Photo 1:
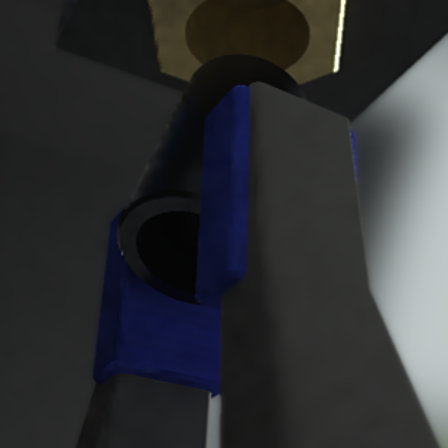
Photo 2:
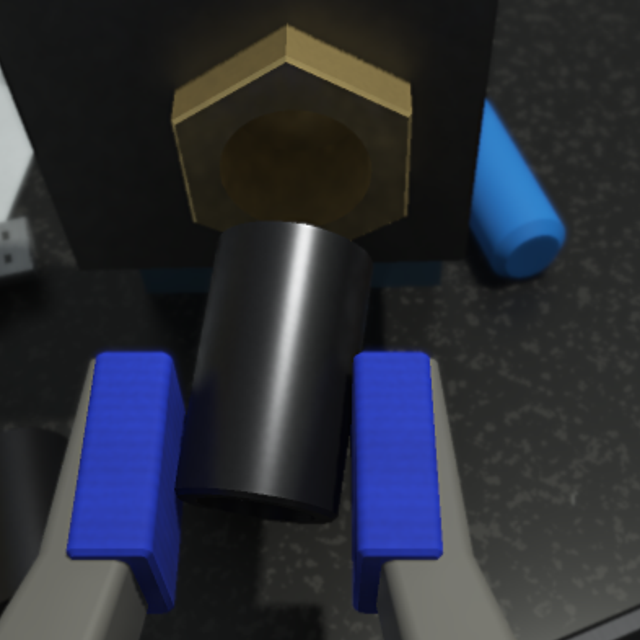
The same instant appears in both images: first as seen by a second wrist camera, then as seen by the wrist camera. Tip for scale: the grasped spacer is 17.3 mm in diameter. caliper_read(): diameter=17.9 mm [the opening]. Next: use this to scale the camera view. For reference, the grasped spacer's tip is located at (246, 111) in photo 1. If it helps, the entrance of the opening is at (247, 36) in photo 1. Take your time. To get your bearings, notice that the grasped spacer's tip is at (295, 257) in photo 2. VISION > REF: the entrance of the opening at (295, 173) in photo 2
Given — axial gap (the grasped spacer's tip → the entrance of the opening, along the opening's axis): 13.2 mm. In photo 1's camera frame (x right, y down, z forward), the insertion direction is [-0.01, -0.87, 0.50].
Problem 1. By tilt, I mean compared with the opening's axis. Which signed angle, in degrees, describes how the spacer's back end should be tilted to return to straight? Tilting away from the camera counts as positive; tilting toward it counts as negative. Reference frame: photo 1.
+17°
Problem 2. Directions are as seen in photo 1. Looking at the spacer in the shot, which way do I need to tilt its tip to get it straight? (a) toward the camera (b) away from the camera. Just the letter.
a
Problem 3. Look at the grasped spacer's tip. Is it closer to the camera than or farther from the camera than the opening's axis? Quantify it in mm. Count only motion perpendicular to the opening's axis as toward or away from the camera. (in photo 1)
0 mm
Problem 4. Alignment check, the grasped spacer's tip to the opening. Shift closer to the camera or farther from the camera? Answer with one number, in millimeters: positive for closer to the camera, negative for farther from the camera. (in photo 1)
0
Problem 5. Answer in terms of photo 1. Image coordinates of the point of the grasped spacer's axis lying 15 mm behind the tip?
(219, 179)
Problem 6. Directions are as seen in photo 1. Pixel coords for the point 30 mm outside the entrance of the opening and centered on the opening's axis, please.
(246, 217)
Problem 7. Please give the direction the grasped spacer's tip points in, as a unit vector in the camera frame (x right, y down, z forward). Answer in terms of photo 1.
[0.19, -0.66, 0.72]
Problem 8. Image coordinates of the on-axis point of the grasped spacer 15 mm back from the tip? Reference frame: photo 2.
(274, 387)
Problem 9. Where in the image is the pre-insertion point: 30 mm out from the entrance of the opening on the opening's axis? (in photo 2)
(290, 383)
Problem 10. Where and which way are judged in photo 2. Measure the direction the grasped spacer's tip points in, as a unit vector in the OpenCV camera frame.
[0.14, -0.97, 0.20]
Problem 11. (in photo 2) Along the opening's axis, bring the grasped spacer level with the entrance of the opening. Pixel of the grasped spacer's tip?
(297, 172)
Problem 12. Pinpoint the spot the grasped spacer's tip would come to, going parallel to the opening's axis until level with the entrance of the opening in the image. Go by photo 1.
(247, 37)
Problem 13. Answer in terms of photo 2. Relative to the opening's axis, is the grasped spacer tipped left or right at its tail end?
Left
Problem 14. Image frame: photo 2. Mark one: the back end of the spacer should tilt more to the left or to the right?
right
